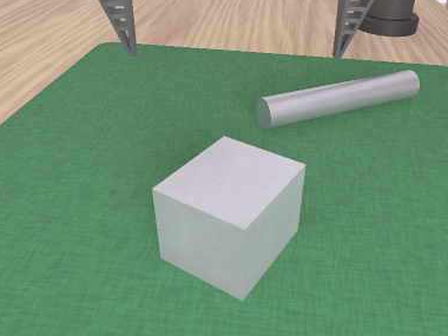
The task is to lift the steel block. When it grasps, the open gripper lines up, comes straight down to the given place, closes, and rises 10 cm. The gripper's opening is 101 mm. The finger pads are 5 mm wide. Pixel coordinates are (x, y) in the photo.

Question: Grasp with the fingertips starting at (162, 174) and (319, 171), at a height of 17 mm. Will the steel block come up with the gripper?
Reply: No
